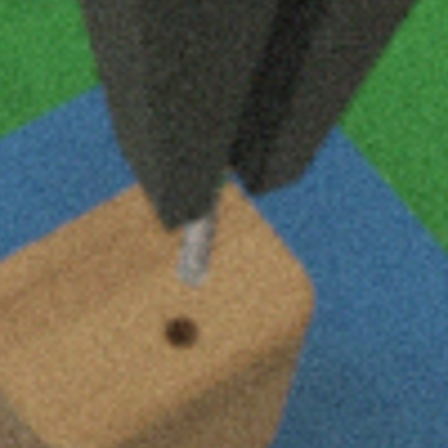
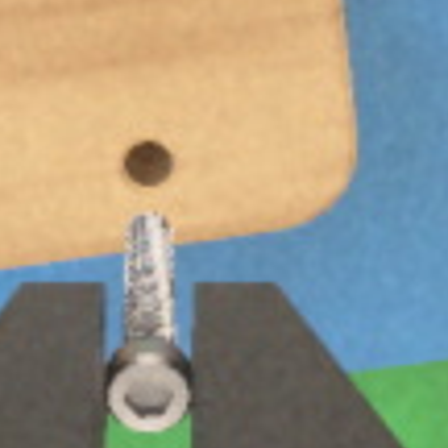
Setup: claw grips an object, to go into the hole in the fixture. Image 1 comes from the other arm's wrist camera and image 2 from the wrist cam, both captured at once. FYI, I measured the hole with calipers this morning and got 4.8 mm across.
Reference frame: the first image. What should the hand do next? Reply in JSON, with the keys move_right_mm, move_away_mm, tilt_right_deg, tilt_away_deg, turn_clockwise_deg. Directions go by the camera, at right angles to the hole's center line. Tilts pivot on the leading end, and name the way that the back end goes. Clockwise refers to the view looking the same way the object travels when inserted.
{"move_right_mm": 0.0, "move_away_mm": 0.0, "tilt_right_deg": 0, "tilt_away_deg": 0, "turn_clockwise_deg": 0}
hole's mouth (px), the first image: (182, 330)
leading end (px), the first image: (192, 273)
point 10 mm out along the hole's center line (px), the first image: (188, 295)
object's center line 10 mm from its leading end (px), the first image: (198, 234)
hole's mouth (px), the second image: (149, 166)
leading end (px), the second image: (149, 231)
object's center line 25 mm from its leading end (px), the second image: (148, 373)
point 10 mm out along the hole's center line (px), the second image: (149, 205)
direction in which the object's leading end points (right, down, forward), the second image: [0.00, -0.35, 0.94]
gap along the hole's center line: 15.8 mm
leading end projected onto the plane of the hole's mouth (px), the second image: (149, 166)
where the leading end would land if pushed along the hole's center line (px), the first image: (182, 330)
